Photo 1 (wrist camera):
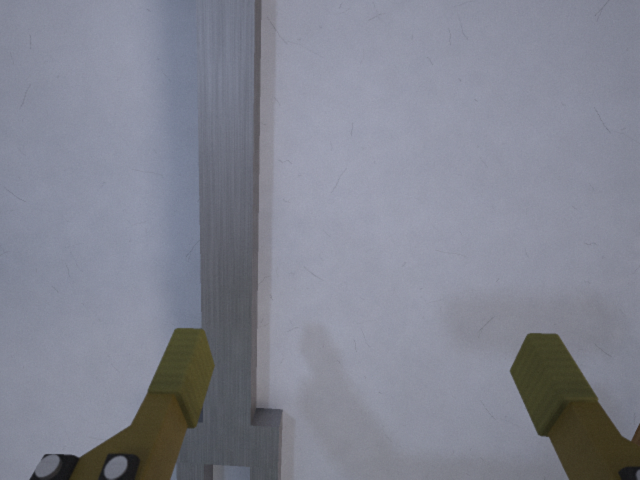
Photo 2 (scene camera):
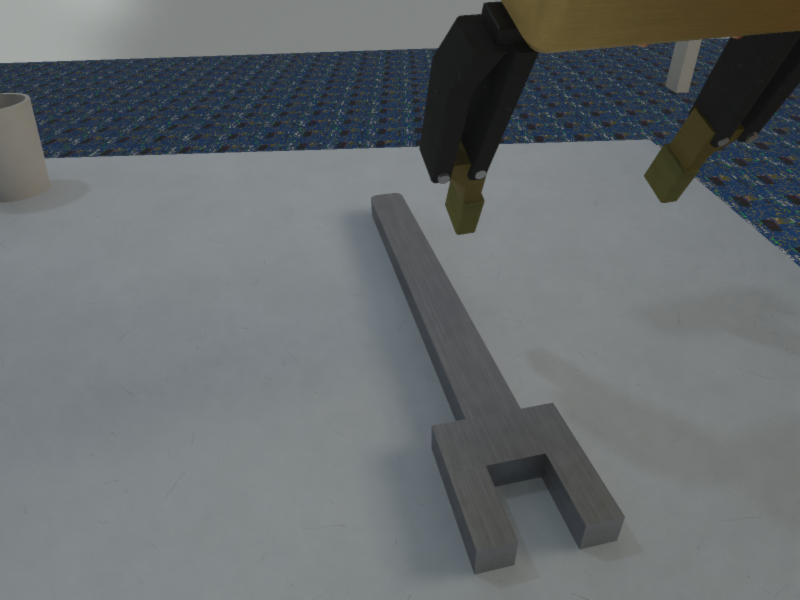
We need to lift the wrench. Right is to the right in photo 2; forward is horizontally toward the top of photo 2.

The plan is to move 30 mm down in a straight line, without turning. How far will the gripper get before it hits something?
All the way
